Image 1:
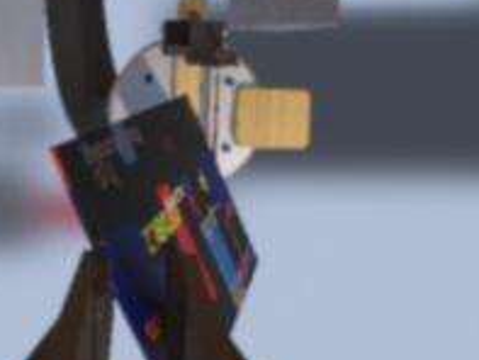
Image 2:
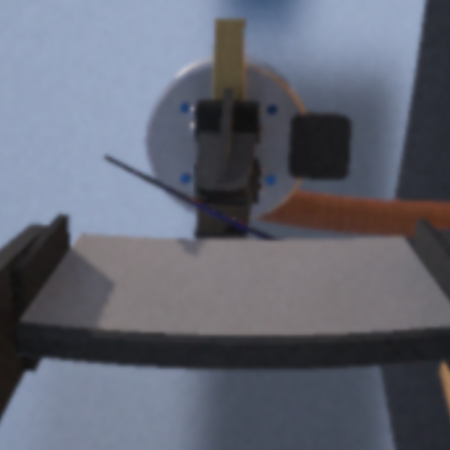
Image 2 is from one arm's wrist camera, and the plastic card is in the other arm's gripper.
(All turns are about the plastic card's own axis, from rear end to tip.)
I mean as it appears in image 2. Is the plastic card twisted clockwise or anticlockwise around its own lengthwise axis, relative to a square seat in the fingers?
Clockwise
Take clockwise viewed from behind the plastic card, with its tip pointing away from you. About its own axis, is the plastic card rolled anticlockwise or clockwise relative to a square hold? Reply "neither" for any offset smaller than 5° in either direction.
Anticlockwise
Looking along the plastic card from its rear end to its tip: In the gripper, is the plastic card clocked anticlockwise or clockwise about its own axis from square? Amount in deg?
Anticlockwise, 26°
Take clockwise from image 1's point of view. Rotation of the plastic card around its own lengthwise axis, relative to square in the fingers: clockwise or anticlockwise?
Anticlockwise
